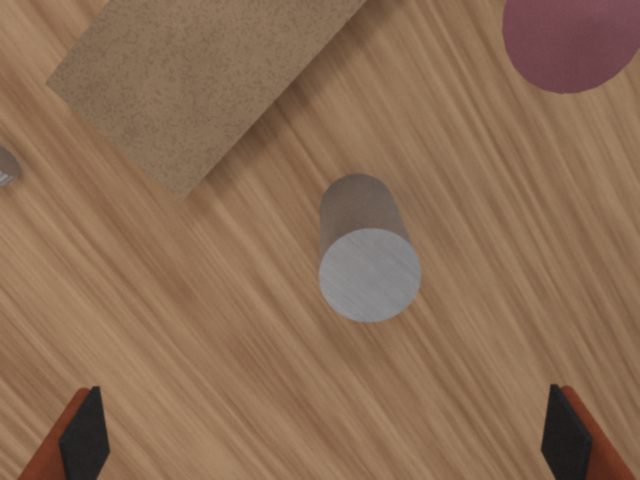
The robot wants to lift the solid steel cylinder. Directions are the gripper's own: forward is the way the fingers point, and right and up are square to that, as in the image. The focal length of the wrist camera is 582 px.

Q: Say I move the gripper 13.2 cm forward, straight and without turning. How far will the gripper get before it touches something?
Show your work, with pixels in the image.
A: Path of the gripper's tip: (324, 418) to (323, 231)
Height above the table: 16.4 cm to 3.3 cm
Nothing is in the way.
Answer: All the way

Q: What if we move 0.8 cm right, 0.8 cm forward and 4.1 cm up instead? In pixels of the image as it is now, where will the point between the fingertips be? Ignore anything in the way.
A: (361, 239)

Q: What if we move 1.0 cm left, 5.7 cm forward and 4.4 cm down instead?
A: (295, 421)

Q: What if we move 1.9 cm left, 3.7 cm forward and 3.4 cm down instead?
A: (265, 434)

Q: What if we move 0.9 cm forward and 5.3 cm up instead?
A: (323, 183)

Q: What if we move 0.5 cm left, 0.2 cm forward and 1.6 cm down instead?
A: (302, 468)

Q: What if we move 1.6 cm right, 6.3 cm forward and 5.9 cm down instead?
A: (369, 443)
